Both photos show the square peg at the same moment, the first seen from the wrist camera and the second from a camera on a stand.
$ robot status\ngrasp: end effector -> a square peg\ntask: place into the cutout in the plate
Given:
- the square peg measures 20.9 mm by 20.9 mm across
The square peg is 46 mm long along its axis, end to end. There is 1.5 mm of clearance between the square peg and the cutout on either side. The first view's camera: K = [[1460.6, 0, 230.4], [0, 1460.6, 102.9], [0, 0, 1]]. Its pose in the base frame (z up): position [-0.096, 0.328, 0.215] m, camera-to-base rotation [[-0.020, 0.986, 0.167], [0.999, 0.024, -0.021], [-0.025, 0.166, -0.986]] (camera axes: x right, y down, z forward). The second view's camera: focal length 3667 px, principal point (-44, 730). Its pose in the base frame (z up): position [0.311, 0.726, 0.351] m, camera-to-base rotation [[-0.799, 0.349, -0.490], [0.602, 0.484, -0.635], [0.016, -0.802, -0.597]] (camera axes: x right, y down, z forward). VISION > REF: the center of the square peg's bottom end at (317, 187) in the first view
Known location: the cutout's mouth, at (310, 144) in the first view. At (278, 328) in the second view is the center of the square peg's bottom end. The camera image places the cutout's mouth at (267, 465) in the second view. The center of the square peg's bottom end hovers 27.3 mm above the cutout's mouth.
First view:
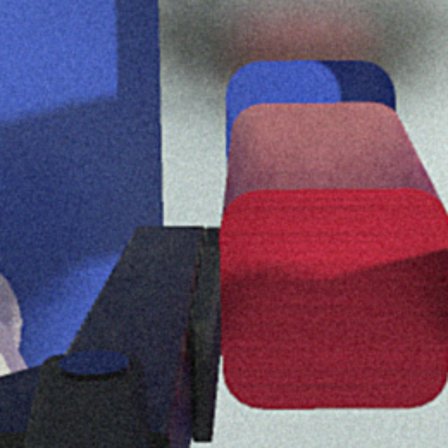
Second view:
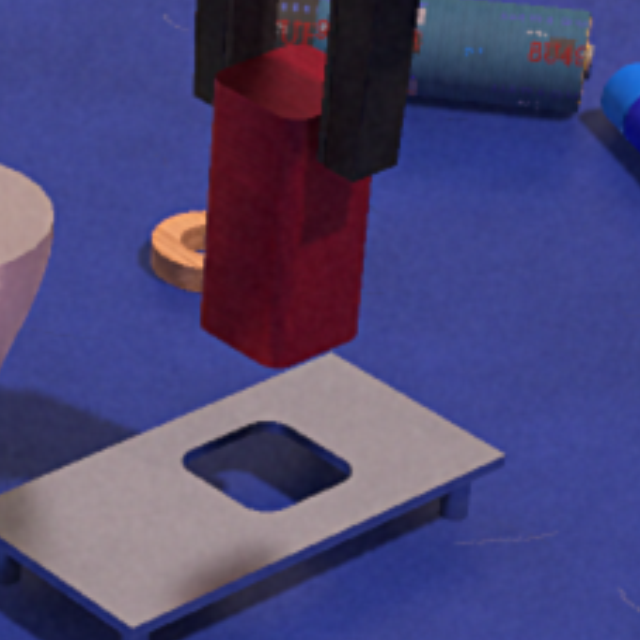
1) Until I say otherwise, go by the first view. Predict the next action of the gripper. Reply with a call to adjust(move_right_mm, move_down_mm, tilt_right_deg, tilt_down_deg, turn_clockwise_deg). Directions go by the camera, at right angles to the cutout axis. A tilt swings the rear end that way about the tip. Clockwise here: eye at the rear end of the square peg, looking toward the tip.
adjust(0.0, 0.1, 0, 0, 0)
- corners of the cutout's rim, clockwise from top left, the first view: (224, 61), (396, 59), (395, 226), (227, 227)
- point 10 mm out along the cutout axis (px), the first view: (312, 159)
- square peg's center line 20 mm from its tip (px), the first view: (324, 229)
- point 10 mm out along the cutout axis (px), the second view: (271, 416)
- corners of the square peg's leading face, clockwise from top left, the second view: (190, 322), (281, 284), (367, 334), (275, 373)
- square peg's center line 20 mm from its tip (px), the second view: (286, 223)
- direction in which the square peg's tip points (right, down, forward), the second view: [-0.01, 0.80, 0.60]
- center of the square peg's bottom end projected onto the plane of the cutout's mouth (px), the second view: (267, 465)
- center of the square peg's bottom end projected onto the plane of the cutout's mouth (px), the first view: (311, 144)
